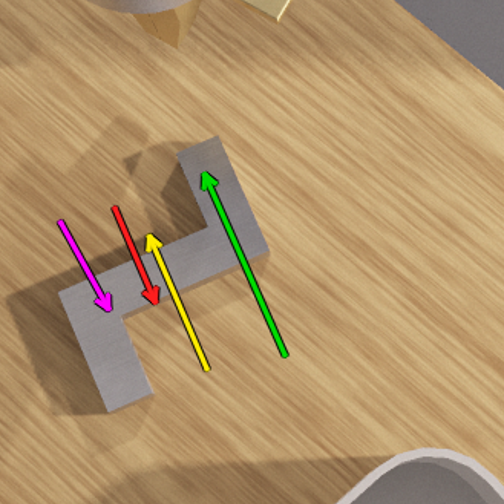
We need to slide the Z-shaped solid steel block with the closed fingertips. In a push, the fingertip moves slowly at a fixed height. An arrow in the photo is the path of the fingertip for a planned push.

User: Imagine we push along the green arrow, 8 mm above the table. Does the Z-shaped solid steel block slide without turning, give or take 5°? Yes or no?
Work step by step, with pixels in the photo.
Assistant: The push goes from (285, 355) to (204, 174).
In the photo, it goes mostly up.
The center of mass is at (165, 273).
The push's line passes right of the center of mass.
Pushing up, right of the center of mass, turns it counterclockwise.
Answer: No
